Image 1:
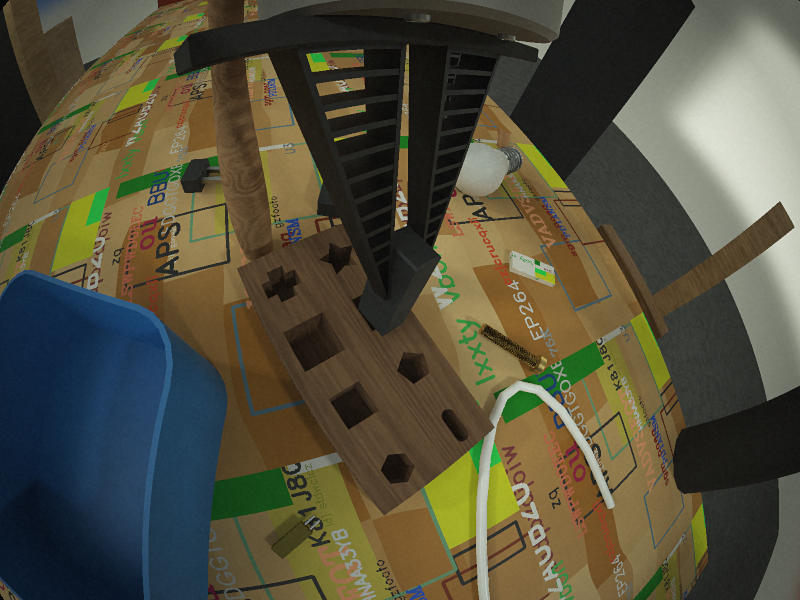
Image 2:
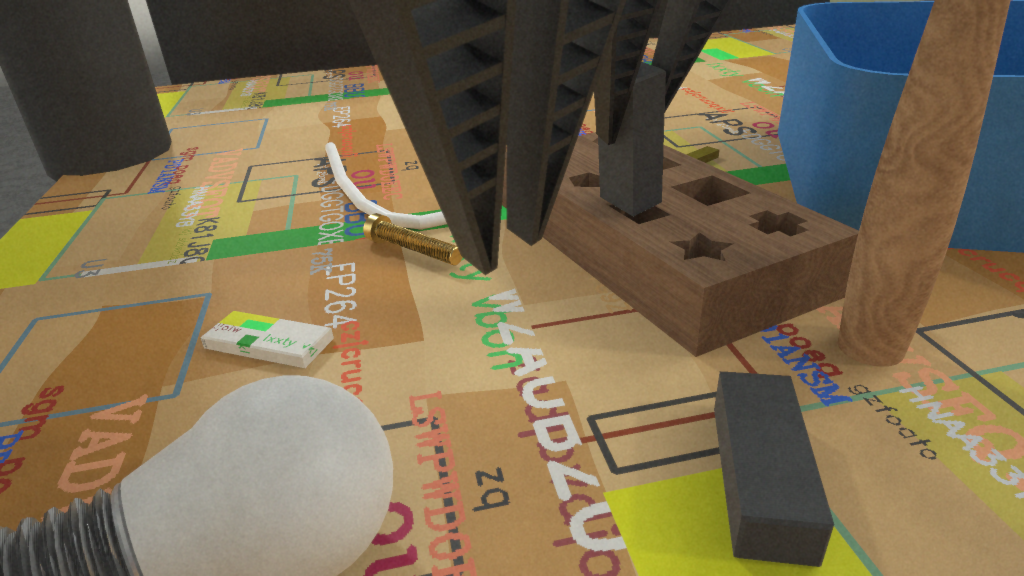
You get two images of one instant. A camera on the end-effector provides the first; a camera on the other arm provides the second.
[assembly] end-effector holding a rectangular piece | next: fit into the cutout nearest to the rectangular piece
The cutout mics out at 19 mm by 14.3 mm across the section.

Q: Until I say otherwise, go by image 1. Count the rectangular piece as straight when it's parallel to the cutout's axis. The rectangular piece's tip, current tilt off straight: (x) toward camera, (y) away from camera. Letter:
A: x

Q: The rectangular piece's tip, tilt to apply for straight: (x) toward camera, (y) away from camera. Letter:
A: y

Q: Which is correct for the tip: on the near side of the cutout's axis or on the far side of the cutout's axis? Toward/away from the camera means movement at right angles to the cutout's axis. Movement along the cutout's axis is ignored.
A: Near side

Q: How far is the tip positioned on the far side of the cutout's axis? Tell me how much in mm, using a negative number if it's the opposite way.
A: -3.2

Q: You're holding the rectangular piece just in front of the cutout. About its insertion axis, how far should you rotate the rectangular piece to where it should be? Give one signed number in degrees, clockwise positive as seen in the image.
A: +5.5°

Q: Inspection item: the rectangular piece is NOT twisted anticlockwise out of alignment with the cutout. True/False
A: False

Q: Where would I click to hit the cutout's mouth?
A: (373, 308)

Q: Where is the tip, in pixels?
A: (380, 316)

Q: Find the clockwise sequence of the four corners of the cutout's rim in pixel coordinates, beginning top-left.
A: (351, 299), (375, 287), (396, 317), (372, 331)

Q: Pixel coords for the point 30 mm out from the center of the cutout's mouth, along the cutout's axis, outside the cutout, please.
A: (385, 278)

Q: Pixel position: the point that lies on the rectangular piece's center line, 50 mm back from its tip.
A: (411, 247)

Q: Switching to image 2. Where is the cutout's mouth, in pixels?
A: (638, 210)

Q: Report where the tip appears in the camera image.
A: (630, 201)

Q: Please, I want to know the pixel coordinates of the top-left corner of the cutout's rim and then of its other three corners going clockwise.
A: (608, 205), (639, 197), (670, 214), (638, 224)

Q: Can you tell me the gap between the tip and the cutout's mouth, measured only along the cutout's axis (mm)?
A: 1.4 mm

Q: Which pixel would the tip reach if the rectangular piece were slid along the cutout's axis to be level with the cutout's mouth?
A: (630, 205)

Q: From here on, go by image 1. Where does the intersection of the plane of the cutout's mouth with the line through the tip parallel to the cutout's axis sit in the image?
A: (379, 317)

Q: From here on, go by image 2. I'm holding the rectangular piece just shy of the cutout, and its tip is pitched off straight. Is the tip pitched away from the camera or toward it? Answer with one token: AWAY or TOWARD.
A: AWAY
